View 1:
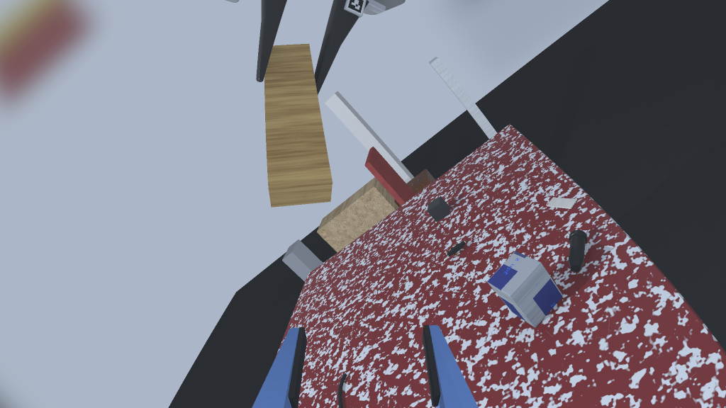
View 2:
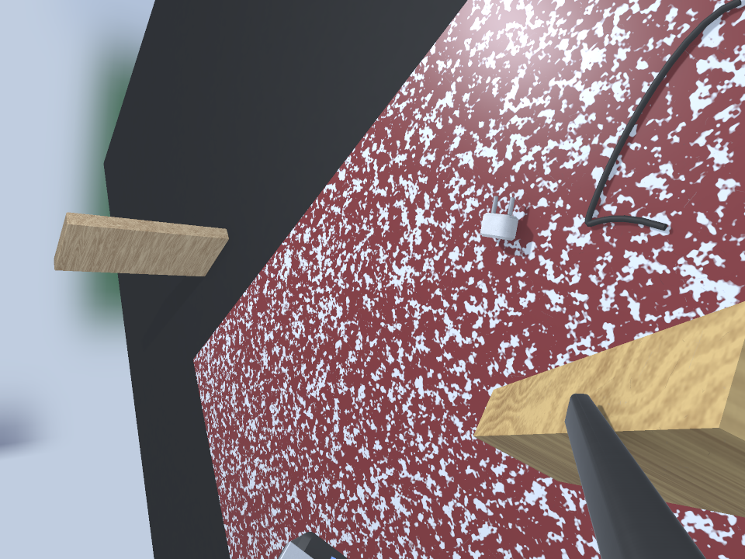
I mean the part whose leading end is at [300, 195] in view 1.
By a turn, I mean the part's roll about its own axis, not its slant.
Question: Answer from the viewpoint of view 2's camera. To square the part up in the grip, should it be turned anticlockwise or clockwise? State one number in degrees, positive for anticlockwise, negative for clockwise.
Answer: 27

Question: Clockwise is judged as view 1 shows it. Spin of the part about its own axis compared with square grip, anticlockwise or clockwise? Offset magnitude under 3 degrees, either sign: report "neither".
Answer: Anticlockwise

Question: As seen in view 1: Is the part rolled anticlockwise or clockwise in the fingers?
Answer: Anticlockwise
